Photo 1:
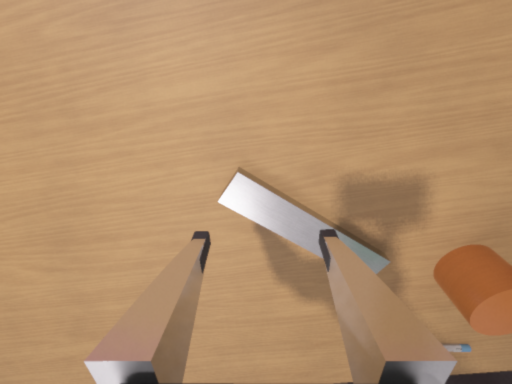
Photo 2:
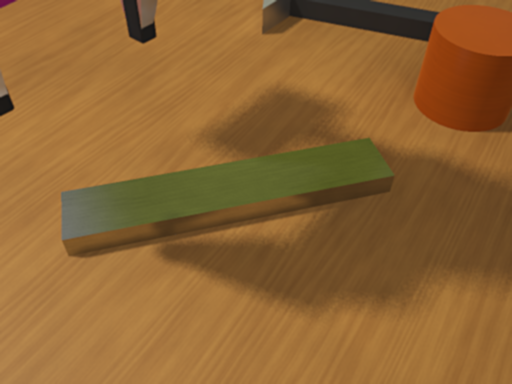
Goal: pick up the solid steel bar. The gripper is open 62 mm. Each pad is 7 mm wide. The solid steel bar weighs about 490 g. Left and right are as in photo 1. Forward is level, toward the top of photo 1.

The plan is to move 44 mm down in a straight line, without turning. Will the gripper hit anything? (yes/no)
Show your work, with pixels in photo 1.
Path of the gripper's tip: (264, 237) to (263, 199)
Height above the table: 78 mm to 33 mm
Nothing is in the way.
Answer: no
